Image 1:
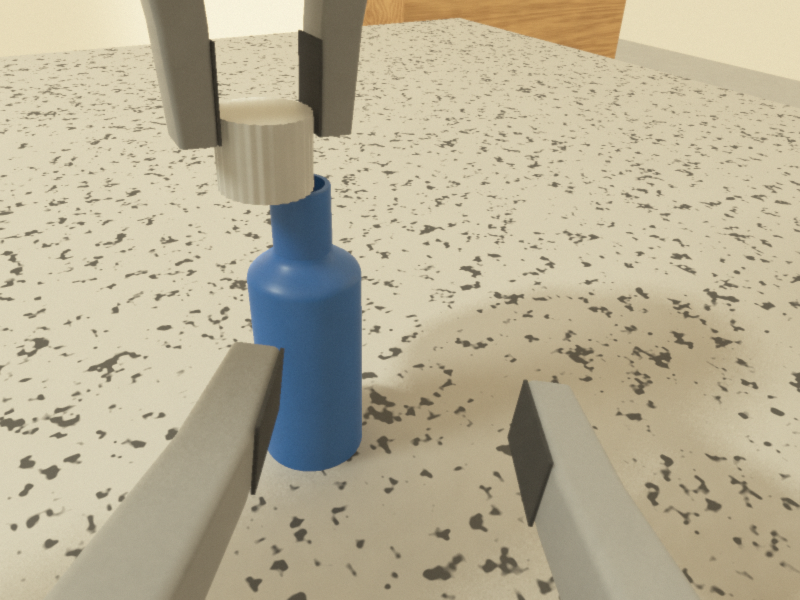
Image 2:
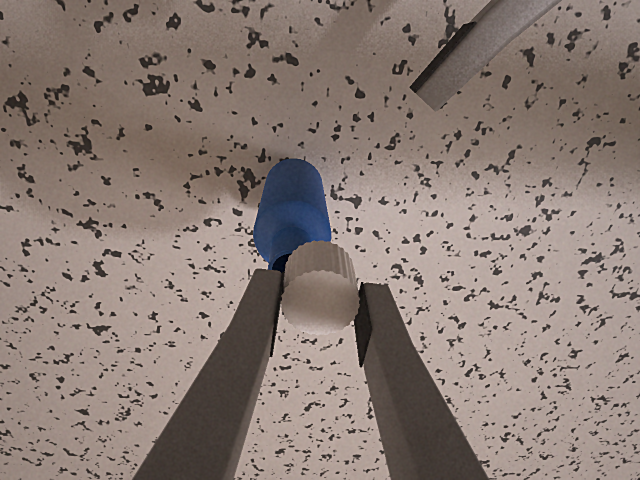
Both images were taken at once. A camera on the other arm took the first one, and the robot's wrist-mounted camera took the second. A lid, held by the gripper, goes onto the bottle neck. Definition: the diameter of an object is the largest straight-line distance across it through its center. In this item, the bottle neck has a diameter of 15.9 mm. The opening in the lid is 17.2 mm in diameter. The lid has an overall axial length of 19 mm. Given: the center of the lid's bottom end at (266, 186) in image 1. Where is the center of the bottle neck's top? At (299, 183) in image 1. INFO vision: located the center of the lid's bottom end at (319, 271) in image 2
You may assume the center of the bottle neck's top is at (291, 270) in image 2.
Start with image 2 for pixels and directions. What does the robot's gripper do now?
Swing the lid's rear end 2° right, pivoting on its leading end. Shift the lid 9.5 mm left. Then slide it straight on.
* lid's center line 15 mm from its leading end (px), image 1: (263, 125)
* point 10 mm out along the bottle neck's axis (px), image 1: (297, 145)
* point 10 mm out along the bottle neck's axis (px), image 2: (290, 287)
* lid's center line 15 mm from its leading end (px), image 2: (320, 297)
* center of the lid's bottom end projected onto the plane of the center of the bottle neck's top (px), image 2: (319, 268)
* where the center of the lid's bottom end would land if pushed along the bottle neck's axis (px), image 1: (266, 192)

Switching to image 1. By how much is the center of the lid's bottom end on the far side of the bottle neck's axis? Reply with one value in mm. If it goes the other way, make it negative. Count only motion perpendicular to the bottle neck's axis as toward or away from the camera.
-4.8

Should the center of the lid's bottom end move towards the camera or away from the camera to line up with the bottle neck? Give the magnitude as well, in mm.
away, 4.8 mm
